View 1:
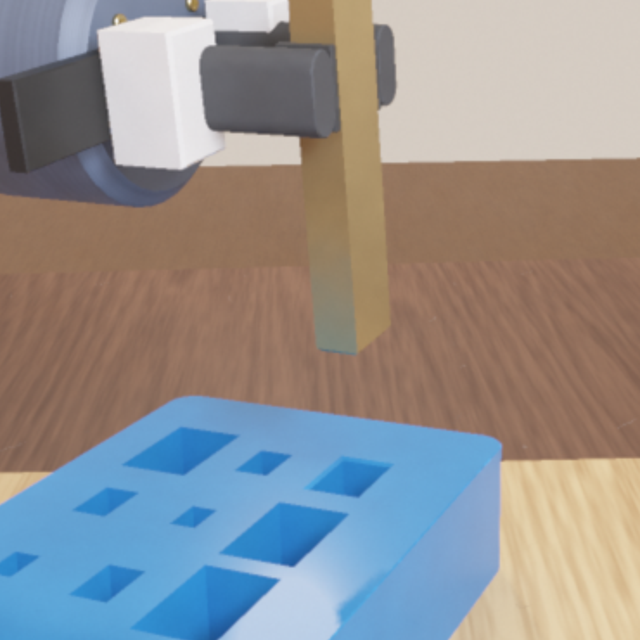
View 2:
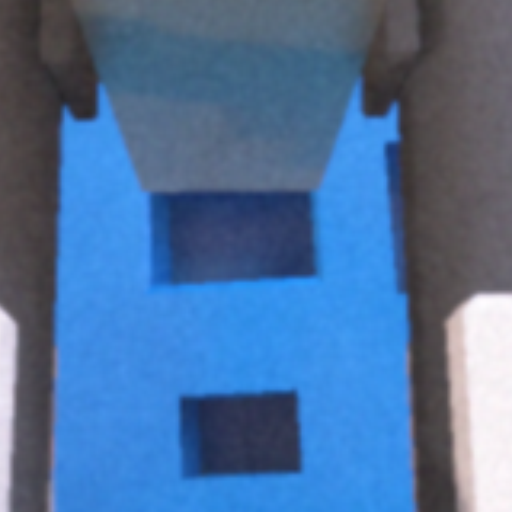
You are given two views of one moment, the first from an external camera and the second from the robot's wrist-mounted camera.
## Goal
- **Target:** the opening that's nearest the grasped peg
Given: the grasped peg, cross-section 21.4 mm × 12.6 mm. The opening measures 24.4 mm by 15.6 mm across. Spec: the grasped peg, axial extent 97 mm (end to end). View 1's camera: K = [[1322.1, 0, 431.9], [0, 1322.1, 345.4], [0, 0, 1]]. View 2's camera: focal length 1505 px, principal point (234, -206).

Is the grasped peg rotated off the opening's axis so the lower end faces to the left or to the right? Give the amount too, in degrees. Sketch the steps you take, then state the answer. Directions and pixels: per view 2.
Lower end at (230, 139)
50 mm back along its center line: (229, 40)
If it were straight, that would be at (177, 40)
The difference has a component of 51.7 px to the right
At about 10.77 px/mm, that's 51.7 / 10.77 = 4.8 mm
Its top leans asin(4.8 / 50) = 6° that way, so its lower end points to the left
Answer: Left, 6 degrees
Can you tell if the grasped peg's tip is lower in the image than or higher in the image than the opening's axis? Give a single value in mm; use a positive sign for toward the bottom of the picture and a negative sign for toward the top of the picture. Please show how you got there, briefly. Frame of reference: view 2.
Lower end at (230, 139), opening at (230, 226)
Gap along the axis ≈ 43.7 mm
Pushed straight in, it lands at (258, 193)
Its miss has a component of 32.9 px toward the top of the picture
Scale that way ≈ 6.91 px/mm
Offset = 32.9 / 6.91 = 4.8 mm
Answer: -4.8
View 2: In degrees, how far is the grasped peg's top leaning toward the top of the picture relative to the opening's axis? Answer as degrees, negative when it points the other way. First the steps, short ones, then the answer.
Lower end at (230, 139)
50 mm back along its center line: (229, 40)
If it were straight, that would be at (177, 40)
The difference has a component of 0.8 px toward the bottom of the picture
At about 10.65 px/mm, that's 0.8 / 10.65 = 0.1 mm
Its top leans asin(0.1 / 50) = 0° that way
Answer: 0
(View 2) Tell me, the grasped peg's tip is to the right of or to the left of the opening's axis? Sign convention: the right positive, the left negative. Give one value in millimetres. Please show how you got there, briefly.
Lower end at (230, 139), opening at (230, 226)
Gap along the axis ≈ 43.7 mm
Pushed straight in, it lands at (258, 193)
Its miss has a component of 28.4 px to the right
Scale that way ≈ 6.69 px/mm
Offset = 28.4 / 6.69 = 4.2 mm
Answer: 4.2
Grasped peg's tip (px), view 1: (354, 340)
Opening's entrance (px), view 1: (349, 476)
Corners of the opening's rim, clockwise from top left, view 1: (307, 488), (342, 457), (390, 464), (356, 496)
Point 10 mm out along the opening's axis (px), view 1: (348, 444)
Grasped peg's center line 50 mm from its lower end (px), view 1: (342, 166)
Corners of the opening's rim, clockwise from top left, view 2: (147, 178), (309, 167), (316, 276), (150, 286)
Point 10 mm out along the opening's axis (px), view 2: (223, 217)
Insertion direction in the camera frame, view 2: [0.09, 0.39, 0.91]
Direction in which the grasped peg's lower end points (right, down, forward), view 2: [0.00, 0.39, 0.92]
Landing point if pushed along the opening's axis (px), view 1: (357, 484)
